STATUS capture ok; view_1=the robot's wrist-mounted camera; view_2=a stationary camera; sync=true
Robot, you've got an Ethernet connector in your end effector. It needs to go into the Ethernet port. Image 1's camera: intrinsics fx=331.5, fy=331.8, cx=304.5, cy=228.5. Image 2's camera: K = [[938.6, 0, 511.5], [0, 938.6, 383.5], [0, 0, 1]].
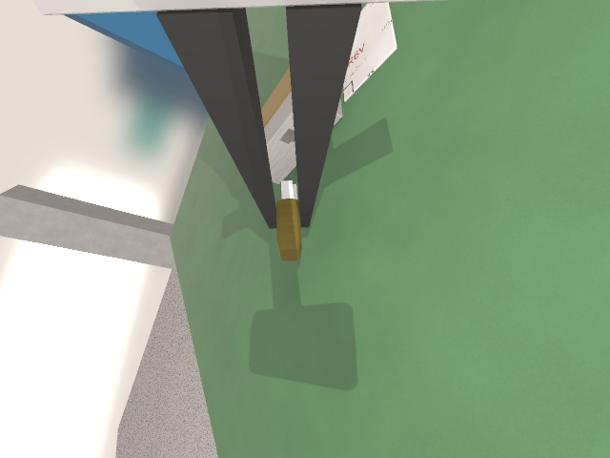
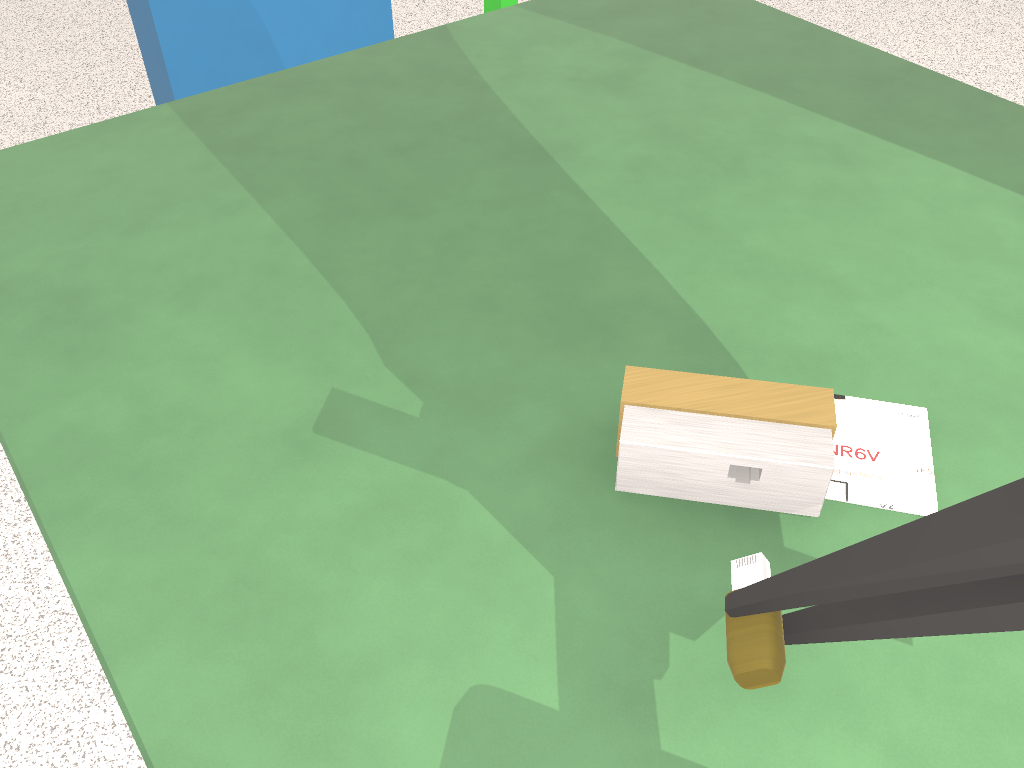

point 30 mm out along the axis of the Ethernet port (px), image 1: (288, 171)
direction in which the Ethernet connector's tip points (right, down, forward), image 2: [0.13, -0.67, 0.73]
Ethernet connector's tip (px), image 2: (750, 561)
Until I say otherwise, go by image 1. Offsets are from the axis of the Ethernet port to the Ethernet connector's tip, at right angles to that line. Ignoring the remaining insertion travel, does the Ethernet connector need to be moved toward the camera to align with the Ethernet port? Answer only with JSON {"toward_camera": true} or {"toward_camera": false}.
{"toward_camera": false}
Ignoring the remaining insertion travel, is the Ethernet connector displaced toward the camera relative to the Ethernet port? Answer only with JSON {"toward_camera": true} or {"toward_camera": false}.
{"toward_camera": true}
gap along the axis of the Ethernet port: 44.0 mm
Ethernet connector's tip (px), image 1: (287, 186)
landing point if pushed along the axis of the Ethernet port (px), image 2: (749, 469)
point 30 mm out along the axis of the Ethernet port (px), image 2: (744, 533)
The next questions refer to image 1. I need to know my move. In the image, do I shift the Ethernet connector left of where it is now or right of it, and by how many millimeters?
Right of it, 0.9 mm
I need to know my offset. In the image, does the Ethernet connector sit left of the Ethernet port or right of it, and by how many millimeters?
Left of it, 0.9 mm
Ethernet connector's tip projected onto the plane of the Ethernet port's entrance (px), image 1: (287, 133)
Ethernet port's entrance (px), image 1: (288, 136)
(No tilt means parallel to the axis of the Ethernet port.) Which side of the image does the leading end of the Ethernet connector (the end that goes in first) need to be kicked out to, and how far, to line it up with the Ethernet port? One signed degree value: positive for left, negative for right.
-1.7°
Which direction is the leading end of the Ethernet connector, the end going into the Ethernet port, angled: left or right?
left
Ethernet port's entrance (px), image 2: (744, 472)
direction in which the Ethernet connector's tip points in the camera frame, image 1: [-0.06, -0.84, 0.53]
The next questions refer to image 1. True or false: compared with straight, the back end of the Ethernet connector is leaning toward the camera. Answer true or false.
true
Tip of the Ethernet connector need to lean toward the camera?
Yes
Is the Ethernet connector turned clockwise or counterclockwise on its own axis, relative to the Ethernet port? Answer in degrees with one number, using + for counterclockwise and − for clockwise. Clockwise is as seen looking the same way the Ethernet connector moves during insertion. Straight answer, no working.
+34.6
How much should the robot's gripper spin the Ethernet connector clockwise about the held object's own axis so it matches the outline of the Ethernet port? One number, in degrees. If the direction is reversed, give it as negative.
+34.6
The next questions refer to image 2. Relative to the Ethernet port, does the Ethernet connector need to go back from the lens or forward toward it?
Back from the lens, 1.8 mm.
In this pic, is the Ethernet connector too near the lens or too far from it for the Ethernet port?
Too near
